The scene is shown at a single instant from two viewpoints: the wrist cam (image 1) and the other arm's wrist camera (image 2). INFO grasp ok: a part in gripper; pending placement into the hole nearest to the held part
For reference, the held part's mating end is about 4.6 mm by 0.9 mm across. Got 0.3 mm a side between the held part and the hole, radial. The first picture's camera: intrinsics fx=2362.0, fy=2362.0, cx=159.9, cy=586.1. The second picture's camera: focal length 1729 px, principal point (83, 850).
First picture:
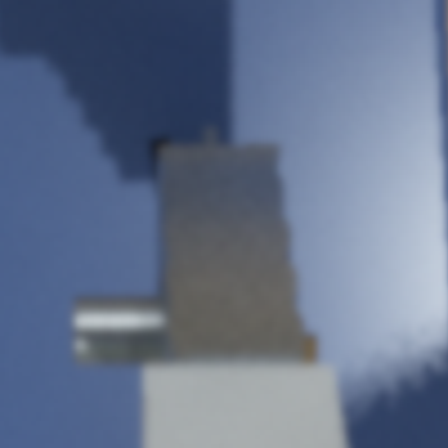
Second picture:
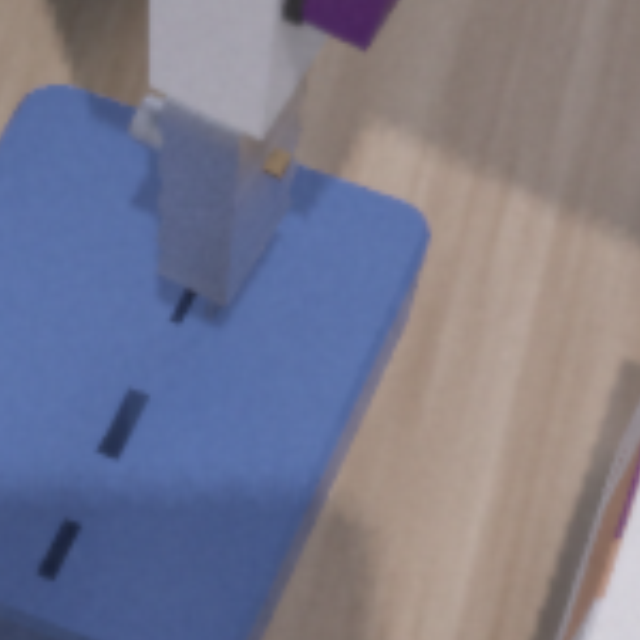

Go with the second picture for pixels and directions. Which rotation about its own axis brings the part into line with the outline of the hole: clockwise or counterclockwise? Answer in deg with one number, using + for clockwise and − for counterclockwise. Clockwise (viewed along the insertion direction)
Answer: -7

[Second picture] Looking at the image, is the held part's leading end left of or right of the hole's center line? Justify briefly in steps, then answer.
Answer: Leading end at (219, 304), hole at (184, 304)
Gap along the axis ≈ 0.4 mm
Pushed straight in, it lands at (218, 306)
Its miss has a component of 34.7 px right
Scale that way ≈ 9.17 px/mm
Offset = 34.7 / 9.17 = 3.8 mm
So: Right

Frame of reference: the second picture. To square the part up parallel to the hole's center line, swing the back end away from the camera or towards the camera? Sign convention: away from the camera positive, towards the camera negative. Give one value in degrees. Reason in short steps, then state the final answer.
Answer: If it were straight, the part would be seen about 37° from end-on
It's seen about 31° from end-on
Its back end leans 37 - 31 = 6° towards the camera, so its leading end points away from the camera
So: 6
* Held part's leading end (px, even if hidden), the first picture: (209, 152)
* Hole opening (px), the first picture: (162, 171)
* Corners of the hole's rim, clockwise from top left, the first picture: (148, 139), (169, 137), (176, 203), (156, 205)
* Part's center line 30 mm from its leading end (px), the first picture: (228, 368)
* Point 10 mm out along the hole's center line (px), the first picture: (162, 224)
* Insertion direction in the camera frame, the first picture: [0.00, -0.52, 0.85]
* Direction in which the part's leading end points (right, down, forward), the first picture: [-0.02, -0.60, 0.80]
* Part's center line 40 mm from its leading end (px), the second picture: (238, 54)
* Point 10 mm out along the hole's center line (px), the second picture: (188, 244)
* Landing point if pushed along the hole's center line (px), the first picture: (209, 150)
